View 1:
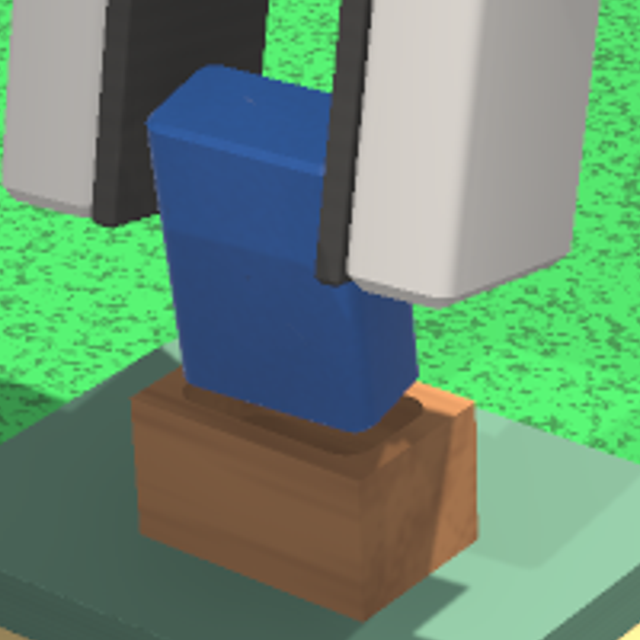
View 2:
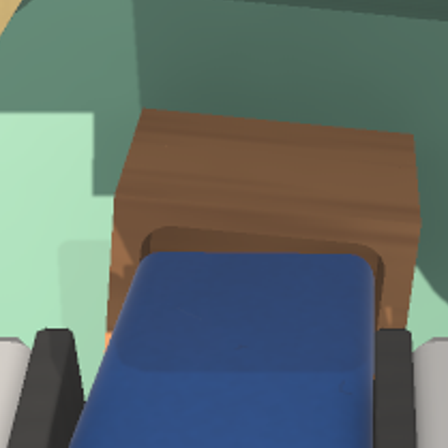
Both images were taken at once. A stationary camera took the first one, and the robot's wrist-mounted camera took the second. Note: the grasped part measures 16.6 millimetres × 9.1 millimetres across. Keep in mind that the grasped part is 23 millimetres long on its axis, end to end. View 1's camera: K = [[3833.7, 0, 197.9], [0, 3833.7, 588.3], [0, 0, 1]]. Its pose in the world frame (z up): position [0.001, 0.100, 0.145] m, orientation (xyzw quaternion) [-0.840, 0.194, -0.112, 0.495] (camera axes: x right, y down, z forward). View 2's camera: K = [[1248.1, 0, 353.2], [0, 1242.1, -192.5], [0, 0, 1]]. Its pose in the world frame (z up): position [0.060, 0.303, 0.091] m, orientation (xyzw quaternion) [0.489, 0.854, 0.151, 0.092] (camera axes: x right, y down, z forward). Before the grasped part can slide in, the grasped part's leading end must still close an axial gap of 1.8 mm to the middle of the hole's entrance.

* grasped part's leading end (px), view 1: (301, 379)
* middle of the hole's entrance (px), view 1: (301, 399)
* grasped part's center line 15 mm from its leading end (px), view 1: (280, 212)
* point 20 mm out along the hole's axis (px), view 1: (291, 157)
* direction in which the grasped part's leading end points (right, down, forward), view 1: [0.12, 0.76, 0.64]
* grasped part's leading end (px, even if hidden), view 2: (255, 309)
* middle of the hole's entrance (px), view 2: (259, 294)
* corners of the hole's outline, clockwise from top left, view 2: (142, 223), (388, 246), (372, 363), (133, 341)
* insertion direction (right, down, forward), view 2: [0.00, -0.28, 0.96]
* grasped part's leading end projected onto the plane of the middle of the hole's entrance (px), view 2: (257, 293)
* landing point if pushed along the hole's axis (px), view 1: (302, 400)
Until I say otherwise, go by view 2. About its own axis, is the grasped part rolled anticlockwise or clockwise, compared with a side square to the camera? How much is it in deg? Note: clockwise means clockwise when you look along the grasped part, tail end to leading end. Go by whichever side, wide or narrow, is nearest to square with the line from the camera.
10 degrees anticlockwise
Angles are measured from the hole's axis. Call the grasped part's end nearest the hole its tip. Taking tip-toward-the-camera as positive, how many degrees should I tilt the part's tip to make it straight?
8 degrees
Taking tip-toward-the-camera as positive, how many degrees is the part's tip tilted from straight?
-8 degrees
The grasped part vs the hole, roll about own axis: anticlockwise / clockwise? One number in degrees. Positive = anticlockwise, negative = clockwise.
6
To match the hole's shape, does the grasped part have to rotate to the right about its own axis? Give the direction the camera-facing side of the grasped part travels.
yes
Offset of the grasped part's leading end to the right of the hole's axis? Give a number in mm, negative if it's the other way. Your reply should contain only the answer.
-0.1
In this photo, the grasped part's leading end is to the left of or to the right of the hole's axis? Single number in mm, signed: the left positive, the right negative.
0.1
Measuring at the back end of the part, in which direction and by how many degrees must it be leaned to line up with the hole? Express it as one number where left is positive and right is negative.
-2°
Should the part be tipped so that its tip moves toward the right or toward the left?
Its tip should move toward the left.
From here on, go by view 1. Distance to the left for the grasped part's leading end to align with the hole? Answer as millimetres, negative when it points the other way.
0.0
